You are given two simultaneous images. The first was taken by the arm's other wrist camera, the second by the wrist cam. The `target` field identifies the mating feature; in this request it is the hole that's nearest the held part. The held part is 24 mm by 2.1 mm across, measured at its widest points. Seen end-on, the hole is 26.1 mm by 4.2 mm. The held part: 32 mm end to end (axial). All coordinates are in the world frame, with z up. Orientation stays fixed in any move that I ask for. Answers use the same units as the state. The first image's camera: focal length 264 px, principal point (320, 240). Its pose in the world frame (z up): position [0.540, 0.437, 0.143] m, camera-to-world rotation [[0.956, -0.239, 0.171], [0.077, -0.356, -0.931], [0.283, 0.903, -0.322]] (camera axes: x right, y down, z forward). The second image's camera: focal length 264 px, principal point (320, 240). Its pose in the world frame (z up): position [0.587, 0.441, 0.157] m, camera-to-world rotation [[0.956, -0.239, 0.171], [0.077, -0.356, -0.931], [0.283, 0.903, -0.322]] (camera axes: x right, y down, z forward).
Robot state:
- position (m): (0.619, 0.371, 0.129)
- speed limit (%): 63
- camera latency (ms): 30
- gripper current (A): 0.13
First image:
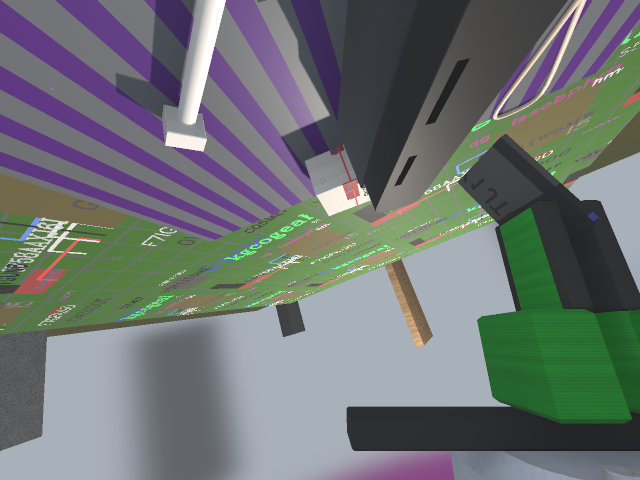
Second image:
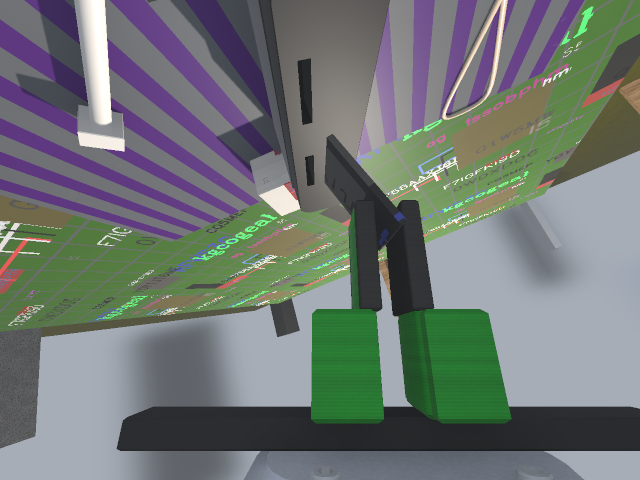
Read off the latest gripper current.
0.13 A

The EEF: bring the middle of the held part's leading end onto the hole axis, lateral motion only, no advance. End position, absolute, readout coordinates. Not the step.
(0.619, 0.372, 0.129)

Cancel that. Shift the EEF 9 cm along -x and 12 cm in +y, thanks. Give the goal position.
(0.529, 0.491, 0.129)
